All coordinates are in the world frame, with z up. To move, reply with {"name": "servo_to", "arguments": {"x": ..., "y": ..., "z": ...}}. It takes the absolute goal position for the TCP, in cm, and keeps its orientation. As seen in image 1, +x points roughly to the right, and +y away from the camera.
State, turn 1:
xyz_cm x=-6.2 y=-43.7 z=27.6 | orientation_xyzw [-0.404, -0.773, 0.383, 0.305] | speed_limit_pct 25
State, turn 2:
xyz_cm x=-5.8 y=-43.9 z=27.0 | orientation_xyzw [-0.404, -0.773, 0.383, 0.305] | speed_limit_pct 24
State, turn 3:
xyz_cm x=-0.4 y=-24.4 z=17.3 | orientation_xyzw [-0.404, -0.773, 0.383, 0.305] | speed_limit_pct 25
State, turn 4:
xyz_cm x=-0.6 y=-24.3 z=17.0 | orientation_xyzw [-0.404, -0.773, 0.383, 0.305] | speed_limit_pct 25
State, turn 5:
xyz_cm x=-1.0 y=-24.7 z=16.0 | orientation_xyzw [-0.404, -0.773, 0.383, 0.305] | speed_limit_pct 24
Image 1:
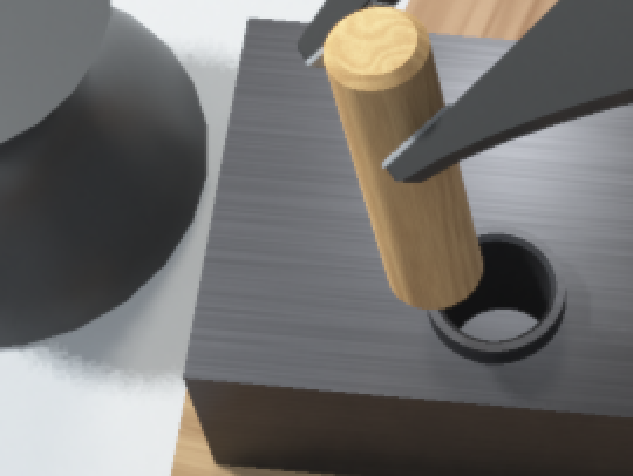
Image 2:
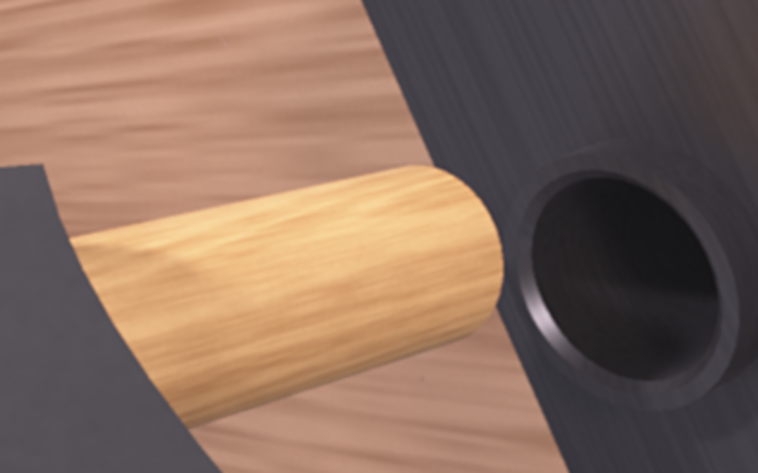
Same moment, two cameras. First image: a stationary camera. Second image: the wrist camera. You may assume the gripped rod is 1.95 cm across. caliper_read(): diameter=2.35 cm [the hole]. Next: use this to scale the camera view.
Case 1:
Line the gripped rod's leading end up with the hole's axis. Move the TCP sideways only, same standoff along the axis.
{"name": "servo_to", "arguments": {"x": 0.2, "y": -24.3, "z": 16.0}}

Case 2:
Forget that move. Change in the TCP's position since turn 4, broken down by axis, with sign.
x=-0.4 y=-0.4 z=-1.0

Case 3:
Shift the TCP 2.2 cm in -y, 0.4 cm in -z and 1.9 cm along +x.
{"name": "servo_to", "arguments": {"x": 0.9, "y": -26.9, "z": 15.6}}
